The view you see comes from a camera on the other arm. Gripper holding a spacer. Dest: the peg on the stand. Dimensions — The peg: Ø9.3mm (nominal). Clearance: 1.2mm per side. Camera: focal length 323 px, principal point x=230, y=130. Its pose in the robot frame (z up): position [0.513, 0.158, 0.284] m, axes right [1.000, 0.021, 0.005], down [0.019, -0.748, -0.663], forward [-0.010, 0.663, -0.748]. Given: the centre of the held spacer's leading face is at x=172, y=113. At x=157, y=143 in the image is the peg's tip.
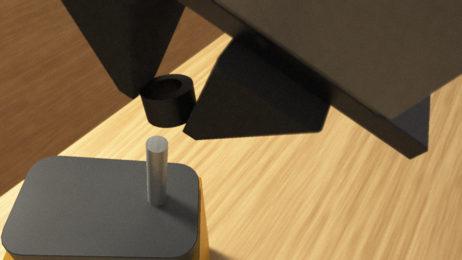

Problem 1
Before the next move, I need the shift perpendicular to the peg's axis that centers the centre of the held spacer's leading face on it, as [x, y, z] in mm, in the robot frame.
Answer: [-5.5, -2.6, 0.9]
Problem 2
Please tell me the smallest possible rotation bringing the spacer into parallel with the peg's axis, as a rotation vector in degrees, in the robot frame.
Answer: [11, 15, -2]
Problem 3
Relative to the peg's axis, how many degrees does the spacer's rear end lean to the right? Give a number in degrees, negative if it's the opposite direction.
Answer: -13
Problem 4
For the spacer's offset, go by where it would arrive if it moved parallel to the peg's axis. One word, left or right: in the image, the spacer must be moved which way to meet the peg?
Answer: left
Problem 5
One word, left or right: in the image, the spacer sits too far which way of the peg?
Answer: right
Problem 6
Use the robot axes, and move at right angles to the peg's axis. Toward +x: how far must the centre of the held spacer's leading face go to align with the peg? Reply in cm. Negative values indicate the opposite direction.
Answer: -0.55
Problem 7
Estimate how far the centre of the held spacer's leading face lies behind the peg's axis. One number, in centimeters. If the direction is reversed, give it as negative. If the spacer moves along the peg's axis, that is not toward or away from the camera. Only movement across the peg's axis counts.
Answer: 0.19
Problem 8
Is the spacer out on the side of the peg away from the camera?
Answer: Yes
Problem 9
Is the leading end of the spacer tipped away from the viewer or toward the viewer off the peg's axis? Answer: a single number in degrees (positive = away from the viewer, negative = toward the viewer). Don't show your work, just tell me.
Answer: -14
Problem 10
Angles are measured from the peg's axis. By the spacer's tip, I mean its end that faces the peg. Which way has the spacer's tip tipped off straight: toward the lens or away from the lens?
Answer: Toward the lens, by 14°.
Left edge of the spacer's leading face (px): x=147, y=117
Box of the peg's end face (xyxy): [145, 135, 168, 152]
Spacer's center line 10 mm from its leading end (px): x=167, y=91
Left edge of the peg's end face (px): x=145, y=143
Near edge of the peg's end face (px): x=156, y=152
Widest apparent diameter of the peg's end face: 23 px
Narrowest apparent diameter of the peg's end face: 17 px
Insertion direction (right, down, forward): [-0.17, 0.66, 0.73]
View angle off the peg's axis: 39 degrees
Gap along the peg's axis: 1.67 cm
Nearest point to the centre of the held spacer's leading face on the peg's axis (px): x=157, y=116
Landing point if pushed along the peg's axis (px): x=171, y=140
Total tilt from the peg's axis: 19 degrees
